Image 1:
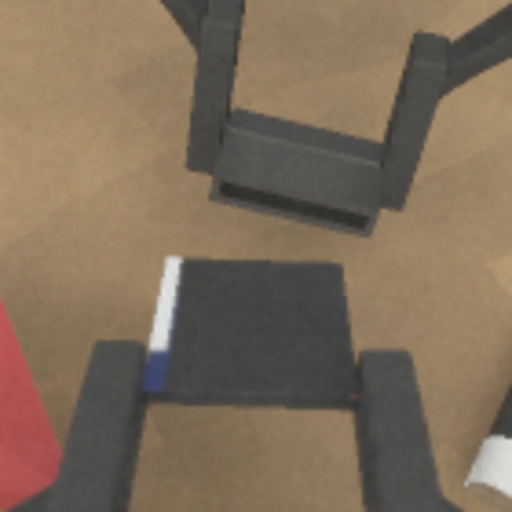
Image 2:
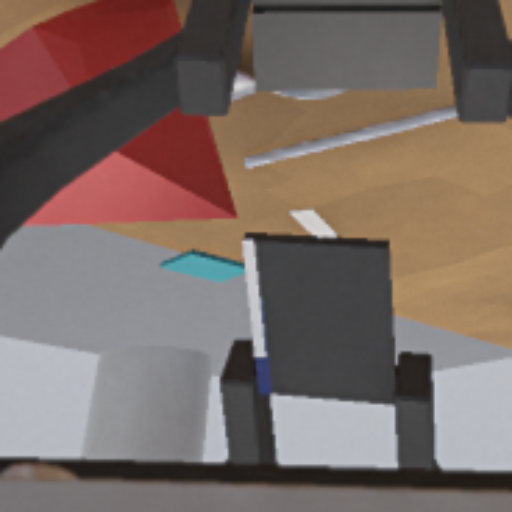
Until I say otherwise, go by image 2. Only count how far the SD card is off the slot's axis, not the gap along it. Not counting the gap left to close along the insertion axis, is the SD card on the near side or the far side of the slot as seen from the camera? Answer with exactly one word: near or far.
near
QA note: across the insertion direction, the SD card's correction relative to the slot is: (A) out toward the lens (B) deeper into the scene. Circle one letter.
B
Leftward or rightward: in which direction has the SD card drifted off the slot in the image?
Leftward
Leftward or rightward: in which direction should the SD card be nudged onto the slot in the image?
Rightward
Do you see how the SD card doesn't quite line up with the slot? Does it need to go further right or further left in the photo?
It needs to go further right.
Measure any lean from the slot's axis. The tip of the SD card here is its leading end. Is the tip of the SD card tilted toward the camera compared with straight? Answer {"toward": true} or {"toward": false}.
{"toward": false}
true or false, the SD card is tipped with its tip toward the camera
false
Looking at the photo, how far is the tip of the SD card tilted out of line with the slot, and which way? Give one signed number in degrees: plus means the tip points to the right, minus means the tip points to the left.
-4.1°
